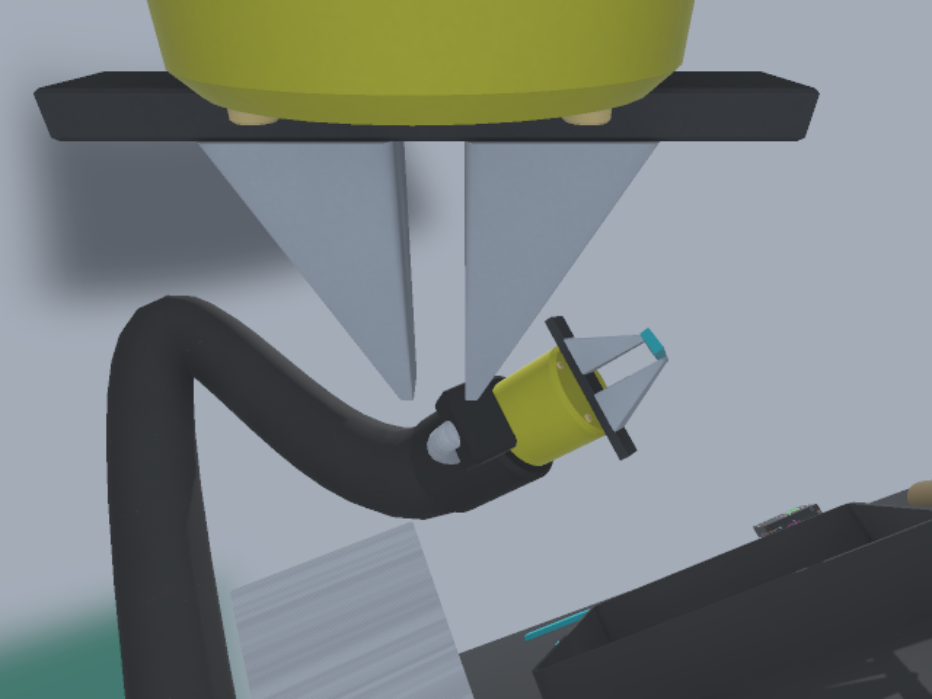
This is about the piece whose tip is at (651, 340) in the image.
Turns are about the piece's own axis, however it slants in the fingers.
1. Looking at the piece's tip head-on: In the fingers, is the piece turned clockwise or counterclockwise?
counterclockwise
